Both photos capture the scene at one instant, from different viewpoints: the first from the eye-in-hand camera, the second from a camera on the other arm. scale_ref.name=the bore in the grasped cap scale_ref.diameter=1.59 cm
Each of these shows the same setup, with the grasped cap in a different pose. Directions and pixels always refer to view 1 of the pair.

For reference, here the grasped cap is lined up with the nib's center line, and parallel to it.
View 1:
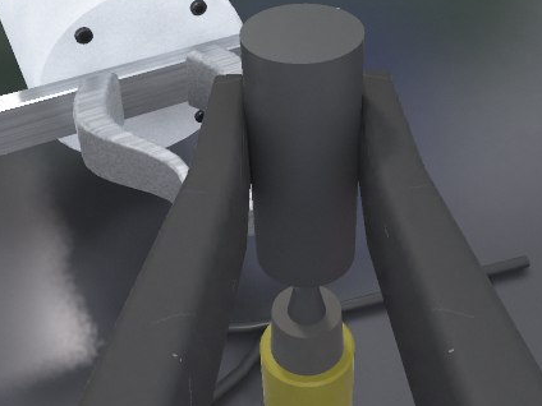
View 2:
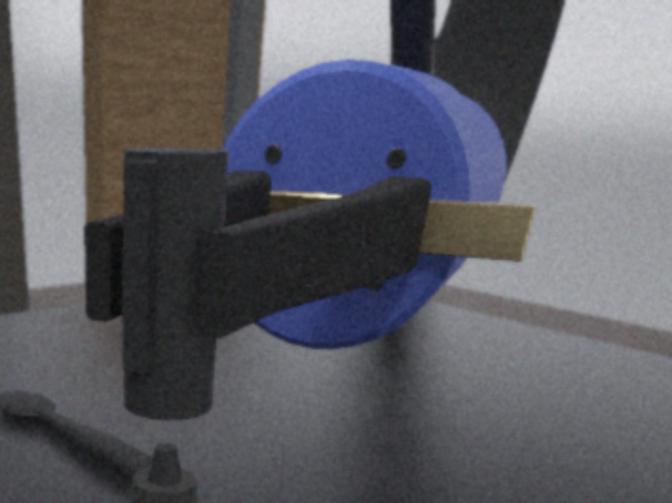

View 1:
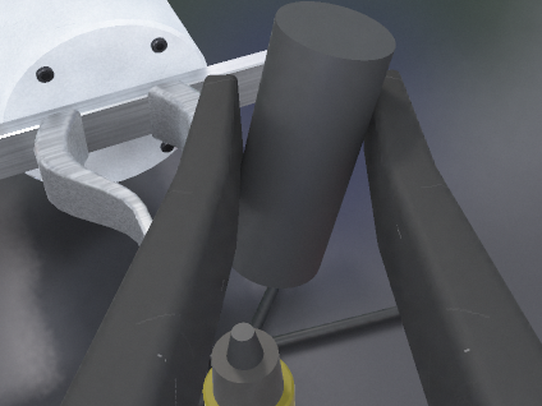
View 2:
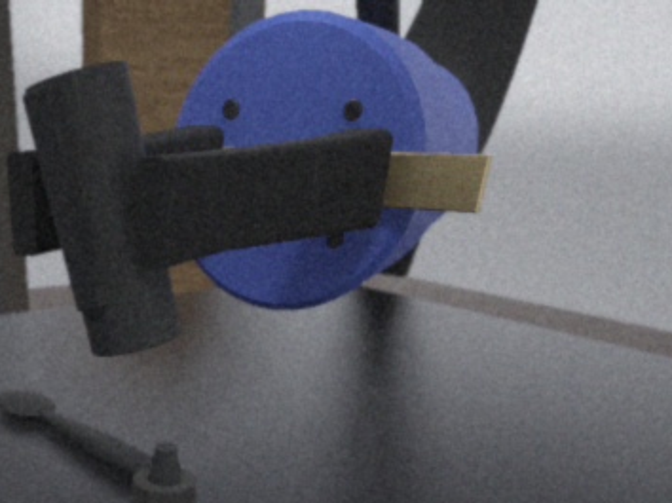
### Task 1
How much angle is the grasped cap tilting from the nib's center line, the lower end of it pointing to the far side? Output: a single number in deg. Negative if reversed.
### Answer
-1.5
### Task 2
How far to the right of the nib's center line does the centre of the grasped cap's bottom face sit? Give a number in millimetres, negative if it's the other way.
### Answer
6.7
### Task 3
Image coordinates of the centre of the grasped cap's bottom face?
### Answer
(271, 252)

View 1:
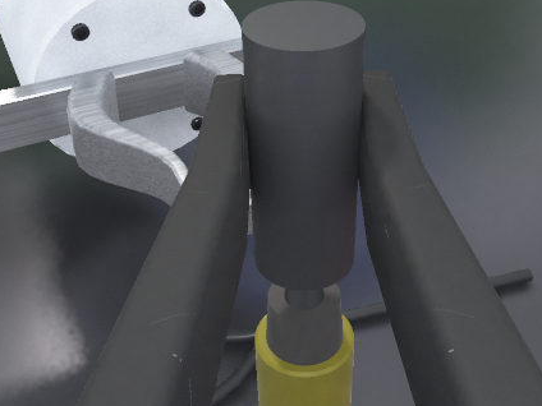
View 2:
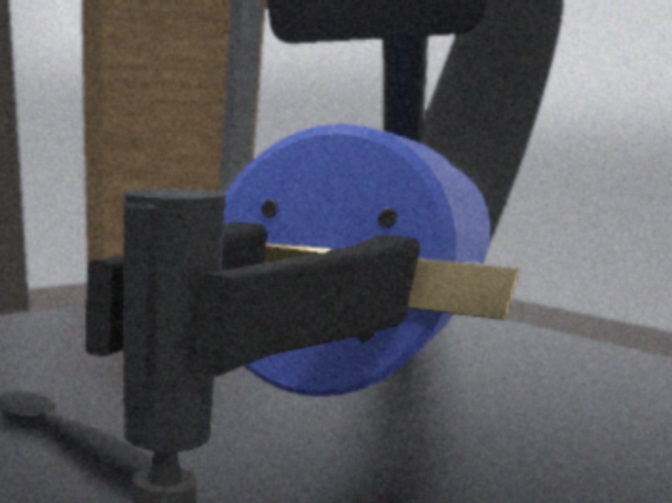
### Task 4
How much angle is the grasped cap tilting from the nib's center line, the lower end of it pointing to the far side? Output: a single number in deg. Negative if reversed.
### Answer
0.1
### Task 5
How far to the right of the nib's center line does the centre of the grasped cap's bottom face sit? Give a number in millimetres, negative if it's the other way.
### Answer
0.0
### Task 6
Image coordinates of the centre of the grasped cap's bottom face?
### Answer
(304, 256)

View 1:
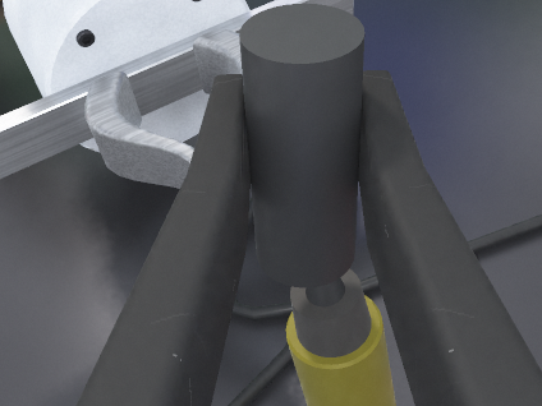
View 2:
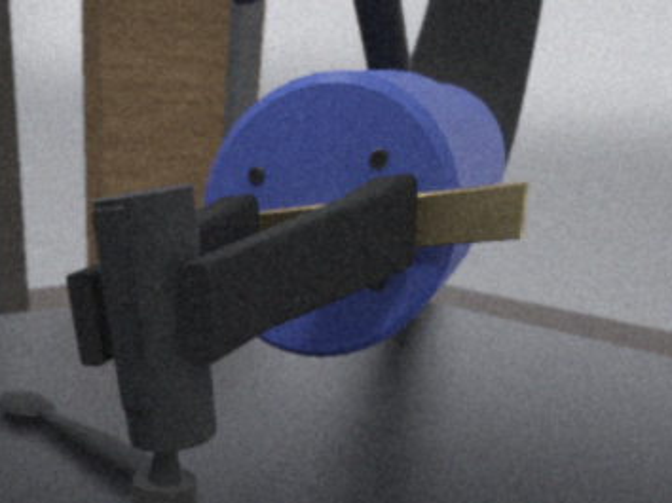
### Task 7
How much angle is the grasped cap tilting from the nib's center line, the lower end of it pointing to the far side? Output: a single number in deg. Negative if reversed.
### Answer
-0.9
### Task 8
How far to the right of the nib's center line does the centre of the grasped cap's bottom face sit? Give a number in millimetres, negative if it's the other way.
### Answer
-1.9
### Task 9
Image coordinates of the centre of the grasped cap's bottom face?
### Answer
(305, 251)
